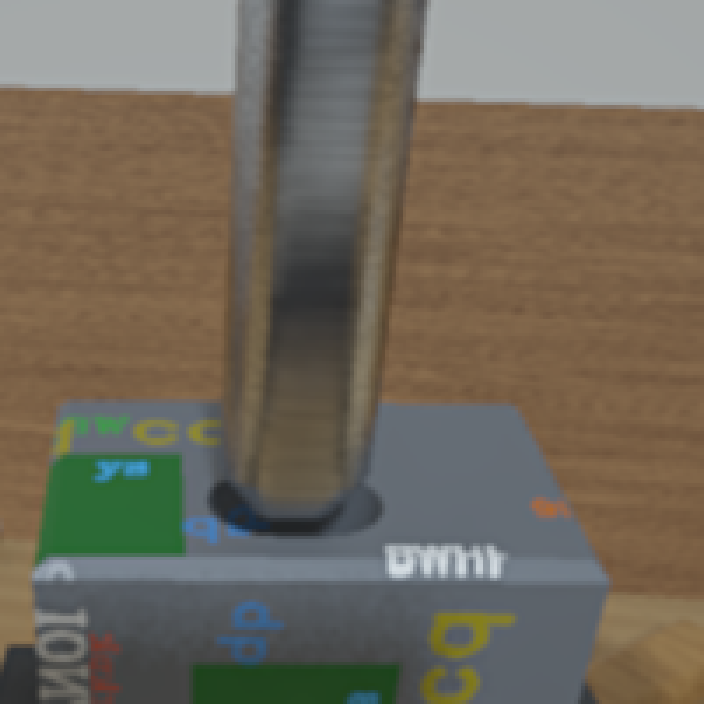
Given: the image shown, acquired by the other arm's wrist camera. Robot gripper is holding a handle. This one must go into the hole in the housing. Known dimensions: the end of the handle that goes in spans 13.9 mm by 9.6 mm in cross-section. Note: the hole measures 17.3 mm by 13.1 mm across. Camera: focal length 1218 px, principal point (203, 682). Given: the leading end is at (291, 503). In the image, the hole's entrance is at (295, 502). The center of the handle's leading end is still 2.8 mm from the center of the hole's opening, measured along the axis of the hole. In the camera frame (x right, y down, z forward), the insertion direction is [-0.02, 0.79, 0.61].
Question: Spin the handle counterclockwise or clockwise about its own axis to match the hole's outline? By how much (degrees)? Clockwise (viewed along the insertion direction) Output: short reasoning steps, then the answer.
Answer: Across its leading end, its midline runs from (247, 502) to (336, 503)
Matched to the hole, that would run from (247, 502) to (336, 503)
So it's rolled about 0°
Answer: 0°
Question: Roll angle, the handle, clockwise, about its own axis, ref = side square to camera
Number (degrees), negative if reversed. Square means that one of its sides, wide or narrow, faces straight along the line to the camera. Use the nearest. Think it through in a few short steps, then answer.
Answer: Across its leading end, its midline runs from (247, 502) to (336, 503)
Square to the camera, that would run from (247, 500) to (336, 506)
So it's rolled about 7° counterclockwise
Answer: -7
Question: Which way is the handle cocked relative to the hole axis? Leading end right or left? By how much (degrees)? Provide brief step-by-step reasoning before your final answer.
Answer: Leading end at (291, 503)
30 mm back along its center line: (319, 164)
If it were straight, that would be at (318, 165)
The difference has a component of 1.5 px right
At about 12.81 px/mm, that's 1.5 / 12.81 = 0.1 mm
Its tail end leans asin(0.1 / 30) = 0° that way
Answer: 0°
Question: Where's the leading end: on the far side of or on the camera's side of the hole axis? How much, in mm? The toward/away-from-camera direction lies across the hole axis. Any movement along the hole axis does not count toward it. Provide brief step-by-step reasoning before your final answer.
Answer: Leading end at (291, 503), hole at (295, 502)
Gap along the axis ≈ 2.8 mm
Pushed straight in, it lands at (289, 529)
Its miss has a component of 27.2 px towards the camera
Scale that way ≈ 5.19 px/mm
Offset = 27.2 / 5.19 = 5.2 mm
Answer: 5.2 mm to the camera's side
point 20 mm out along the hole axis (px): (310, 302)
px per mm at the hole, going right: 10.2
